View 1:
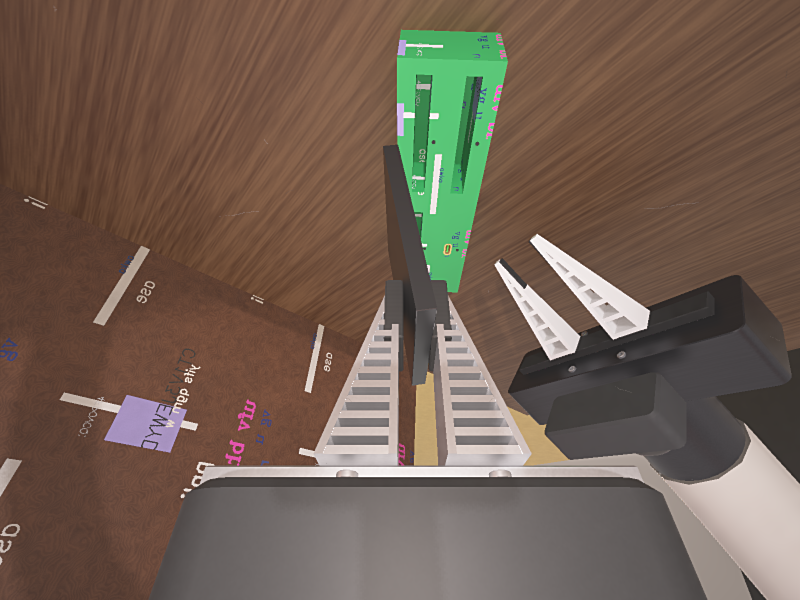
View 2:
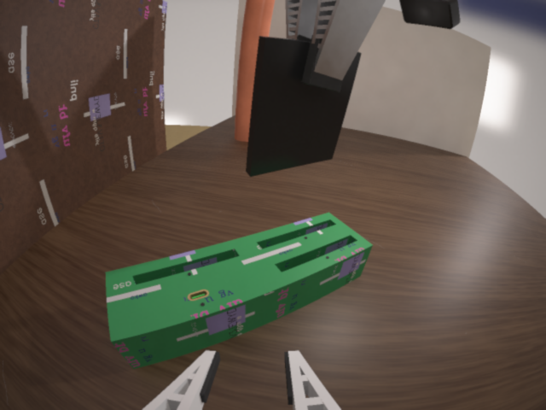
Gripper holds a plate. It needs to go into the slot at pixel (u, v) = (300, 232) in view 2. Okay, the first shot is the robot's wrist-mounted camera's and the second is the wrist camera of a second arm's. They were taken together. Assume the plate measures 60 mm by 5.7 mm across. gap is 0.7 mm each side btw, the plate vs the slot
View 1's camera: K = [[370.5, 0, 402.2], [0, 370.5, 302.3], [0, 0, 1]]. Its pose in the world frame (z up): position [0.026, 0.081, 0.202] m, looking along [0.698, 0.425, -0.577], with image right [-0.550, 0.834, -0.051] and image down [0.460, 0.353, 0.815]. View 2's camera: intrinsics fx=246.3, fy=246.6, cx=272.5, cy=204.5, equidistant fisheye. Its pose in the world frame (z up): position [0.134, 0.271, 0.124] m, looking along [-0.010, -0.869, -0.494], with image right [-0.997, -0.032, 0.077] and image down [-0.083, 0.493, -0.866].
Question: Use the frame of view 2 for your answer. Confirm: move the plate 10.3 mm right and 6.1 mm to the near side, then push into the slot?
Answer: Not yet. Swing the plate's rear end 5° left and 11° to the far side, pivoting on its leading end. Then make that move, and push it straight in.
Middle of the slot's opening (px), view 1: [420, 141]
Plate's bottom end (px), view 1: [392, 205]
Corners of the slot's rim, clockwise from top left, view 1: [416, 74], [432, 75], [424, 192], [411, 191]
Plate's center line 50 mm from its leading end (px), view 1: [411, 301]
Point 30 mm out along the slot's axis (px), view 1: [419, 178]
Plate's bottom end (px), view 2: [293, 164]
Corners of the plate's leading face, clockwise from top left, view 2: [245, 171], [326, 155], [332, 159], [250, 177]
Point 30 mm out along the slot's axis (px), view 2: [306, 192]
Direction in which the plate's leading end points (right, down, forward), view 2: [-0.13, 0.74, 0.66]
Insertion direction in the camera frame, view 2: [-0.08, 0.87, 0.49]
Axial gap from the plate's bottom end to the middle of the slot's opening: 44.0 mm
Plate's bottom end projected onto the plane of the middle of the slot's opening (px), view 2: [285, 225]
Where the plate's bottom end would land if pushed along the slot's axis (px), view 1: [398, 147]
